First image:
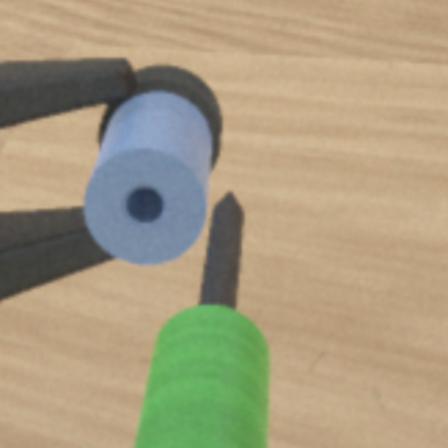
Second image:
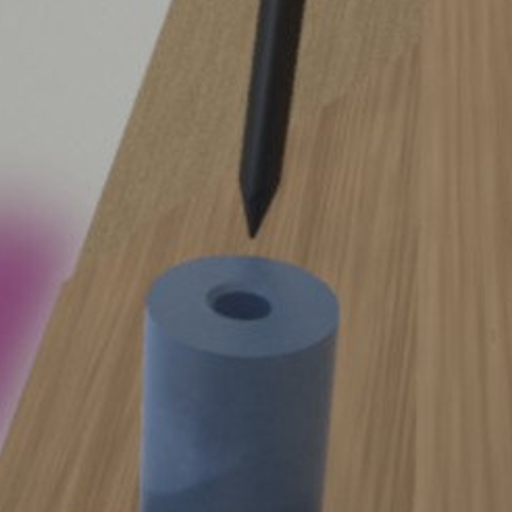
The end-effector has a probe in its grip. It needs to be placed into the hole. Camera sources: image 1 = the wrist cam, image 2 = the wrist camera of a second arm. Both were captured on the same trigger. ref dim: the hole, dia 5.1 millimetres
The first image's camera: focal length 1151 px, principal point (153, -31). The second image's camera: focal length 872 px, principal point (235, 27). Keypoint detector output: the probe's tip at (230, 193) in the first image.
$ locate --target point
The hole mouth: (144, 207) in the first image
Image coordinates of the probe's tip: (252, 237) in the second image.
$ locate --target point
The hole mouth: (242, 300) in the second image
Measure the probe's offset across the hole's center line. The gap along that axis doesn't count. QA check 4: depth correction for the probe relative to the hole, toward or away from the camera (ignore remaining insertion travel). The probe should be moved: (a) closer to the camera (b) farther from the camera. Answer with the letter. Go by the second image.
a
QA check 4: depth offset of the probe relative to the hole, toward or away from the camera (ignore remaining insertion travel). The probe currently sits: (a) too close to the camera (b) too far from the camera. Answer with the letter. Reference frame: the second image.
b
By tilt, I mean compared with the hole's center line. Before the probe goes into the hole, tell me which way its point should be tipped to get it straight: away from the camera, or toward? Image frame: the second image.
Toward
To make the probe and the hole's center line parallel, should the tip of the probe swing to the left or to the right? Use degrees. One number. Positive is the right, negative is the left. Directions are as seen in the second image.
3
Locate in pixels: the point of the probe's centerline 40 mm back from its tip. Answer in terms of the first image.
(210, 368)
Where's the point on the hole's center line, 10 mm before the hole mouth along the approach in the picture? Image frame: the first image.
(138, 237)
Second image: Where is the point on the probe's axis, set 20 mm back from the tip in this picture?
(276, 45)
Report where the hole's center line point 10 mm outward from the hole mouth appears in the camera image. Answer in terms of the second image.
(249, 191)
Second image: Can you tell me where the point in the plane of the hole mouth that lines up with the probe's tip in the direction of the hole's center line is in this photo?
(251, 239)
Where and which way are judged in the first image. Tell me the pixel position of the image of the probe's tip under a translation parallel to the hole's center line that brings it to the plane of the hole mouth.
(230, 192)
